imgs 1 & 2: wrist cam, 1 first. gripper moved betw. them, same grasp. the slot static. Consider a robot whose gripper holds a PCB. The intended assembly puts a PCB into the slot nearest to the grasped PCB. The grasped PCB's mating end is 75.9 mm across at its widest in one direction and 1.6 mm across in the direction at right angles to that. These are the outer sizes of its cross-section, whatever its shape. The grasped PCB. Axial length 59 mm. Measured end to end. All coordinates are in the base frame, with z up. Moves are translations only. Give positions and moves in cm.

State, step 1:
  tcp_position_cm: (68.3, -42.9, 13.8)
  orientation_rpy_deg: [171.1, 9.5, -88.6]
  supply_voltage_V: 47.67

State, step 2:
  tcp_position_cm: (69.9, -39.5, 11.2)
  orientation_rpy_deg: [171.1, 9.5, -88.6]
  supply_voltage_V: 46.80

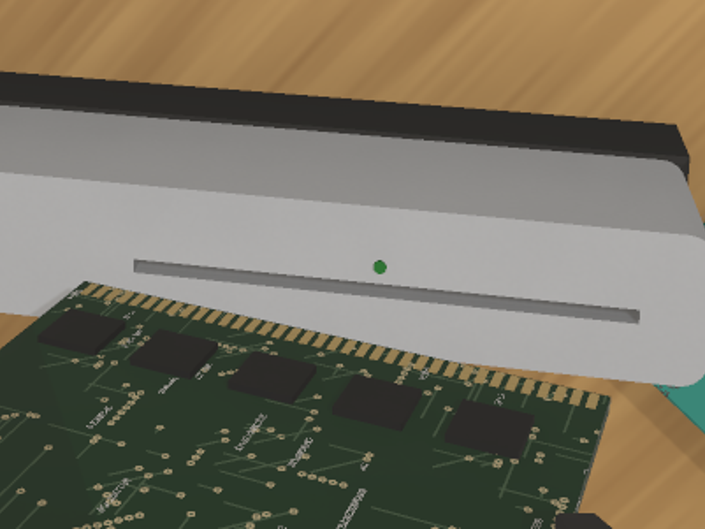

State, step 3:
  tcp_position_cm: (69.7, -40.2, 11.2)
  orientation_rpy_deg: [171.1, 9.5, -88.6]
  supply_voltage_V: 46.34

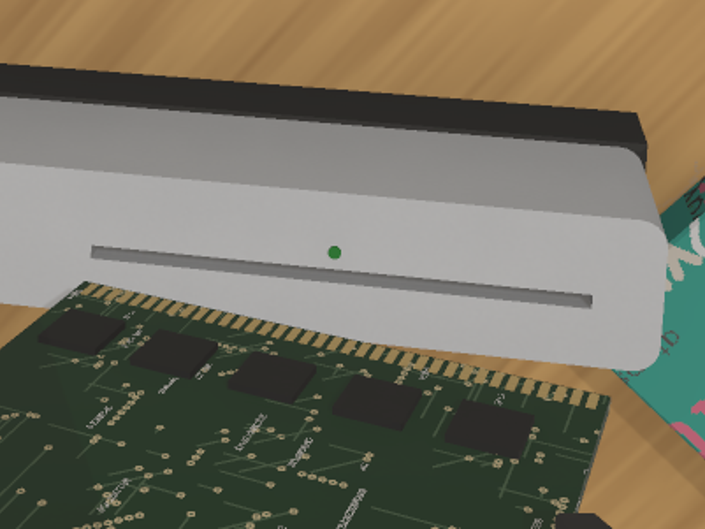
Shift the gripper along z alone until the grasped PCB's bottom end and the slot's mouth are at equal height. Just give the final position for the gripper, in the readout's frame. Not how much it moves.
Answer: (69.7, -40.2, 9.1)
